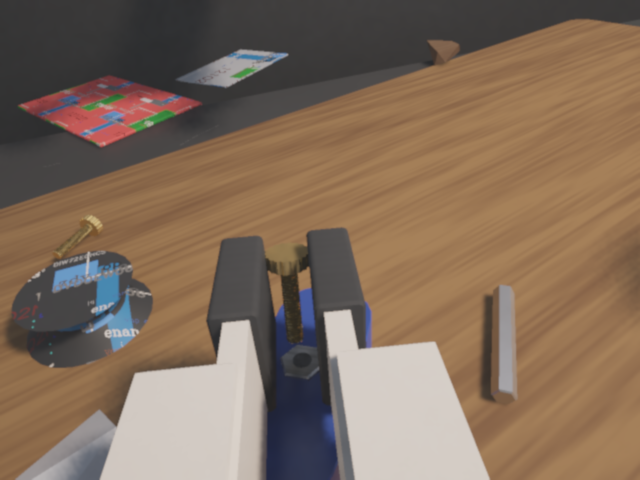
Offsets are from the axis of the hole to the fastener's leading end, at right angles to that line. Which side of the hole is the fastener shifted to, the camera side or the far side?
The far side, 2.0 mm.
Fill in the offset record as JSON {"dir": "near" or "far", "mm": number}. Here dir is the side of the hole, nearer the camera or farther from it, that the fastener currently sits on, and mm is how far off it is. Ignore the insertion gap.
{"dir": "far", "mm": 2.0}
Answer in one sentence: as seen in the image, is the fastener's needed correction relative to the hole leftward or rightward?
Its needed correction is rightward.
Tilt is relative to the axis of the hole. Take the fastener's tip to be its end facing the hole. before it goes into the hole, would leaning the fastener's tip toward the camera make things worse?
yes
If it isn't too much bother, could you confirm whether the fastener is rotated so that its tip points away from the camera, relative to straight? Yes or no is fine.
No
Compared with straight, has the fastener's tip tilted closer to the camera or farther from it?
Closer to the camera.
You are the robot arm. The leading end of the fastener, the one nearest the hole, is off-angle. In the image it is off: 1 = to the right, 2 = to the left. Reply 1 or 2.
2
